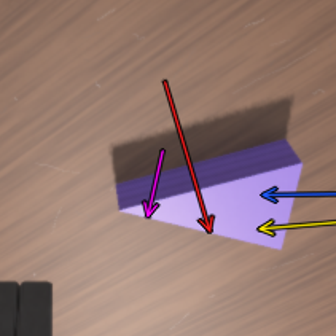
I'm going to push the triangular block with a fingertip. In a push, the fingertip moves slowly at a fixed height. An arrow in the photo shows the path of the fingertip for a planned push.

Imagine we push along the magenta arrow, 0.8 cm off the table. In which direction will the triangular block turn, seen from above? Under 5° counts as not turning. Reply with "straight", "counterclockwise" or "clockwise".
counterclockwise
